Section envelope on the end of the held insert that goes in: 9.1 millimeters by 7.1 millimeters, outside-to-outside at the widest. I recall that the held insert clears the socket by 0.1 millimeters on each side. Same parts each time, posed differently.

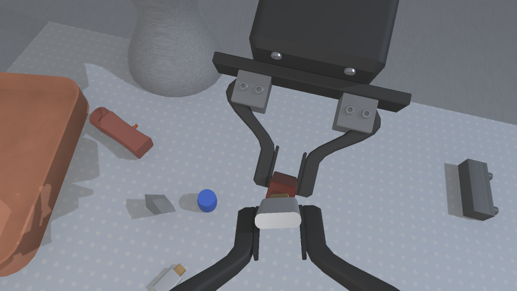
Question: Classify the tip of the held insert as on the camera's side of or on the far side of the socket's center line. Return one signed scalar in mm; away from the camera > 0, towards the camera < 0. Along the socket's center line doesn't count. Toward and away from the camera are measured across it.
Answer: 0
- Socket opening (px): [279, 197]
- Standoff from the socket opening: 2 mm

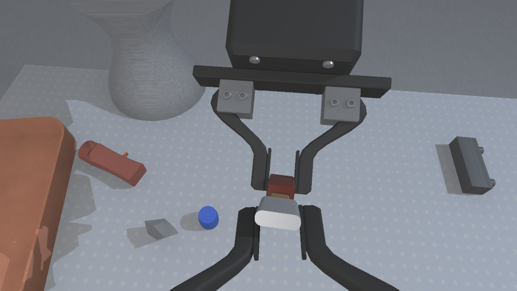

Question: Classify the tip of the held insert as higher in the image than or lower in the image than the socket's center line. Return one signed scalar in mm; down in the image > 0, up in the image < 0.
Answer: 0
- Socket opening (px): [279, 198]

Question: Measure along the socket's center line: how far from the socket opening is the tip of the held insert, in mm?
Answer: Hard to tell when looking along the axis: probably 0 to 9 mm. A side view would settle it.

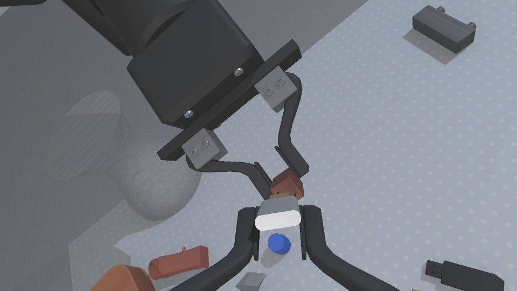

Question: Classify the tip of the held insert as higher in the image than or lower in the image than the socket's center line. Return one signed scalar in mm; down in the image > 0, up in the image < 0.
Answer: 0
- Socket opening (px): [286, 192]

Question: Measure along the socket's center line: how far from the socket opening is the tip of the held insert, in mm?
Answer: Hard to tell when looking along the axis: probably 5 to 21 mm. A side view would settle it.

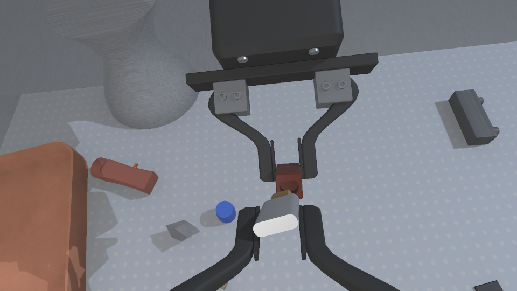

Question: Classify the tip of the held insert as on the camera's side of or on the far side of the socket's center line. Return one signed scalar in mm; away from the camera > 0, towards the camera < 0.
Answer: +2
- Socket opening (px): [289, 186]
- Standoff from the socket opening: 10 mm

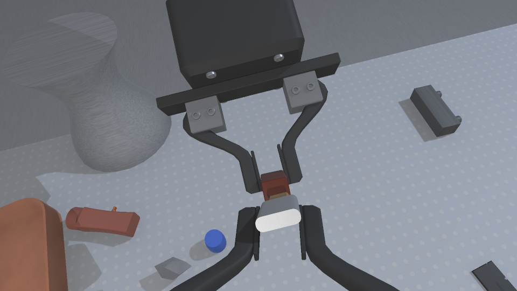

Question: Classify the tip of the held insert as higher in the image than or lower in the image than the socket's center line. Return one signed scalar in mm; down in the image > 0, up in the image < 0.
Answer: +1
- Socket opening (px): [276, 192]

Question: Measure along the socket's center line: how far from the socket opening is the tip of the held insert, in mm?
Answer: Hard to tell when looking along the axis: probably 0 to 15 mm. A side view would settle it.

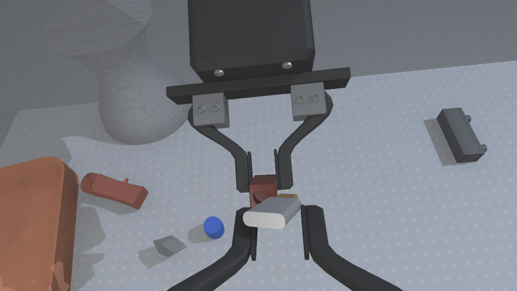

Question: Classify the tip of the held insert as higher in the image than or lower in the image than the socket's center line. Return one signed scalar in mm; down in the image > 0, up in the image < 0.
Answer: -2
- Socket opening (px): [262, 196]

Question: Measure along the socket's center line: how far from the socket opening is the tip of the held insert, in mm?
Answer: Hard to tell when looking along the axis: probably 3 to 18 mm. A side view would settle it.
